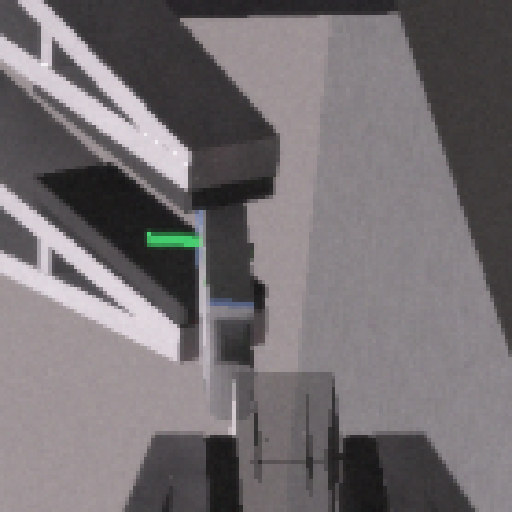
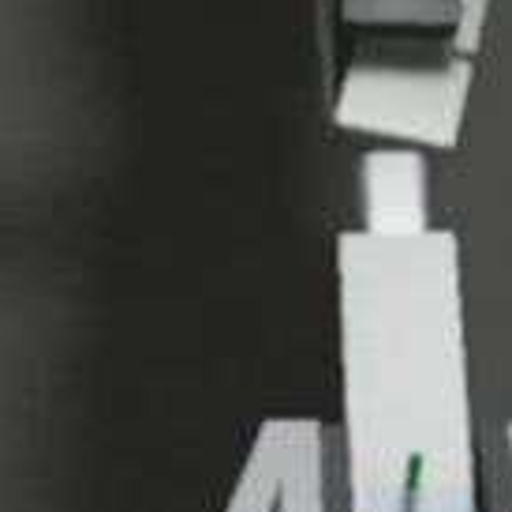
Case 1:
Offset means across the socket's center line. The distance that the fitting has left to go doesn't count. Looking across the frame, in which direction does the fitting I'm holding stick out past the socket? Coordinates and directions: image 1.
To the left.
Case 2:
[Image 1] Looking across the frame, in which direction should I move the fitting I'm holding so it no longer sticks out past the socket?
To the right.
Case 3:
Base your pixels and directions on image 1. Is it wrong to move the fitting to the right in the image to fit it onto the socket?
No
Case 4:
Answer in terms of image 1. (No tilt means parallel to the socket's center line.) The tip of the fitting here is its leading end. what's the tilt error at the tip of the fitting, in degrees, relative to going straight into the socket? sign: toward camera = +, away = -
+13.8°
